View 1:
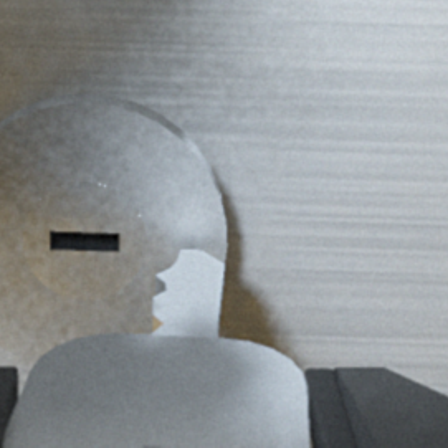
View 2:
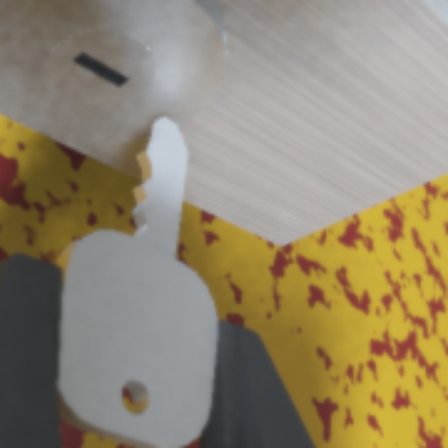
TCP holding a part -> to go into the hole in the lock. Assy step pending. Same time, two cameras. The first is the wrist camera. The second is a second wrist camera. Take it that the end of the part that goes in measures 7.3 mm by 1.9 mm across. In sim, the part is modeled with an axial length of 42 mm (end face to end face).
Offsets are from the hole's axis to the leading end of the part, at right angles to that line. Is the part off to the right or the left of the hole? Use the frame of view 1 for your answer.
It's off to the right.
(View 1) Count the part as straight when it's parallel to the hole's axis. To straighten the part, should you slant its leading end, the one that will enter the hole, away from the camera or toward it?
away
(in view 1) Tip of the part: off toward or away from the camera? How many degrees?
Toward, 6°
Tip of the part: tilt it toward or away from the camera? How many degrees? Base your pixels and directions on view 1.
Away, 6°
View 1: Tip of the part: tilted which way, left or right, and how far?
6° to the right
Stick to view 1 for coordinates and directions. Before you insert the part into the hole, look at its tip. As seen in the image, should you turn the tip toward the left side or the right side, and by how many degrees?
The left side, 6 degrees
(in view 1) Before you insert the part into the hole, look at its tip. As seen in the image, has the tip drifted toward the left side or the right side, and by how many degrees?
The right side, 6 degrees
